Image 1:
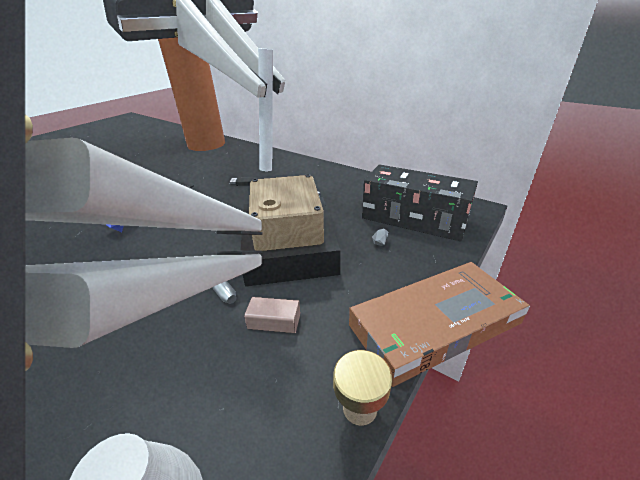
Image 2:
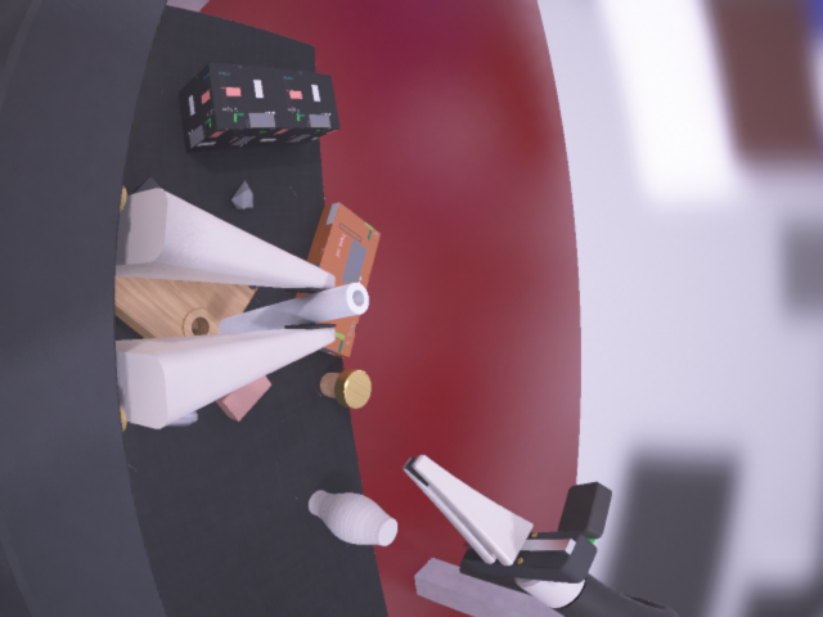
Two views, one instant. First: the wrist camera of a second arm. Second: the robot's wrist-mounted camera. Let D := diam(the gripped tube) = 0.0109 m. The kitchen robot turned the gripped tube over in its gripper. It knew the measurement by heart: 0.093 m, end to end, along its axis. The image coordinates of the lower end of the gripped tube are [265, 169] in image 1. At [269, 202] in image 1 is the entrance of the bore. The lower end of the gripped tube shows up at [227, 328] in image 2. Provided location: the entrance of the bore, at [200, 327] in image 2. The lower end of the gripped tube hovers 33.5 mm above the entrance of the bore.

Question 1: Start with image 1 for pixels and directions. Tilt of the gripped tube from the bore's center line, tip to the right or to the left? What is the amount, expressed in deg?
7° left
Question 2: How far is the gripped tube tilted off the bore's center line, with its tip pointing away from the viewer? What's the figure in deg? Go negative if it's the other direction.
-5
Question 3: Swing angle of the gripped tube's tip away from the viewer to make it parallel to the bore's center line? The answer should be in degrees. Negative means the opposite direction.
+5
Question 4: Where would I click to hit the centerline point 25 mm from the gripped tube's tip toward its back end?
[265, 140]
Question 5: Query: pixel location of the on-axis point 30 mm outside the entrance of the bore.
[265, 173]
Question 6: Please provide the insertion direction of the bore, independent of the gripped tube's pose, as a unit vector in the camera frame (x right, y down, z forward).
[0.02, 0.81, 0.58]
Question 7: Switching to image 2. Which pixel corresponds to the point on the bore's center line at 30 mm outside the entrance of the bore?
[224, 329]
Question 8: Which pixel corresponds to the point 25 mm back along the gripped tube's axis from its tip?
[252, 322]
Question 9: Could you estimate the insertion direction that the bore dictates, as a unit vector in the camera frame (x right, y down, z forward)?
[-0.81, 0.00, 0.59]
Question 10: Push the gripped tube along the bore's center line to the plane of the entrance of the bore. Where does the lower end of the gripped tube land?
[201, 326]
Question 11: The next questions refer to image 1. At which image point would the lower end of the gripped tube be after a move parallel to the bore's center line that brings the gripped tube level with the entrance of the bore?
[270, 202]
